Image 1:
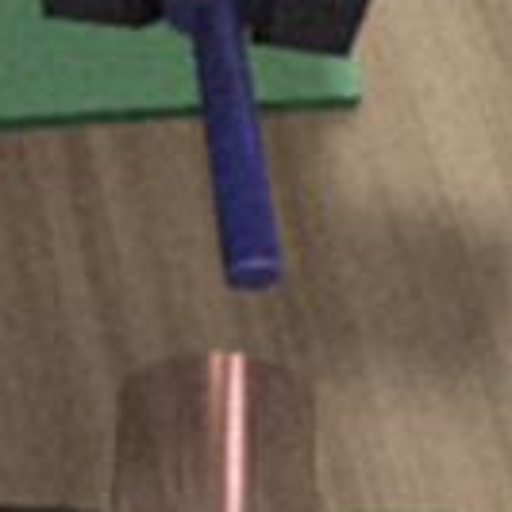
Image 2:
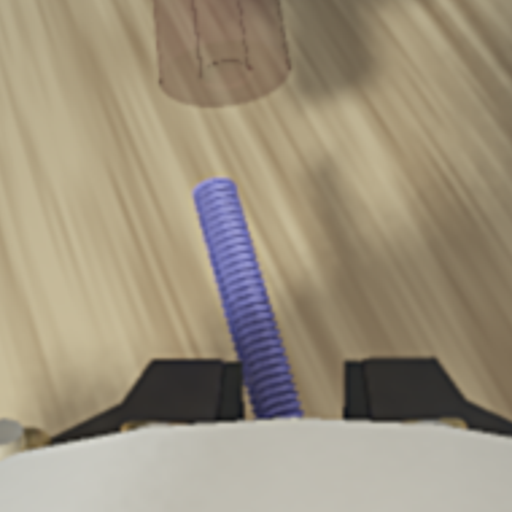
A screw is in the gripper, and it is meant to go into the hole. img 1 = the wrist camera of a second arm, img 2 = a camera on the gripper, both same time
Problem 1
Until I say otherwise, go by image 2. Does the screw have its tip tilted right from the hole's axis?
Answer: No
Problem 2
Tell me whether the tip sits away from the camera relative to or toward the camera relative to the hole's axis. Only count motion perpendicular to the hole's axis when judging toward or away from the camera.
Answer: Away
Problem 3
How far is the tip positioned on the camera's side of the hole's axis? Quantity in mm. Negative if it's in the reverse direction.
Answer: -2.4
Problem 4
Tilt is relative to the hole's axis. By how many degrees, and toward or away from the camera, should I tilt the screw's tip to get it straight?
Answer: 6.4 degrees, toward the camera.
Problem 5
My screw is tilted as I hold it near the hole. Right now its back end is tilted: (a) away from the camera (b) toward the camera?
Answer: b
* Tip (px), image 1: x=253, y=278
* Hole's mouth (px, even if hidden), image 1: x=216, y=402
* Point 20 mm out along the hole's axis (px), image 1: x=220, y=220
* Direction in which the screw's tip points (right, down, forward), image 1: [0.11, 0.90, -0.43]
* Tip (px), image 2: x=213, y=189
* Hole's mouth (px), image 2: x=225, y=76
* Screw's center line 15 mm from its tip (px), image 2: x=243, y=293
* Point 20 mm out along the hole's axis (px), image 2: x=243, y=216
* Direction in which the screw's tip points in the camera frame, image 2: [-0.28, -0.86, 0.43]
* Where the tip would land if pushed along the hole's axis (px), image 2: x=201, y=88
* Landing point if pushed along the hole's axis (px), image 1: x=252, y=415
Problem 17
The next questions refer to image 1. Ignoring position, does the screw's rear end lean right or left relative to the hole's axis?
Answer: Left
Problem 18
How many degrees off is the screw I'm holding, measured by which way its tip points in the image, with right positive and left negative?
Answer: 7.7°
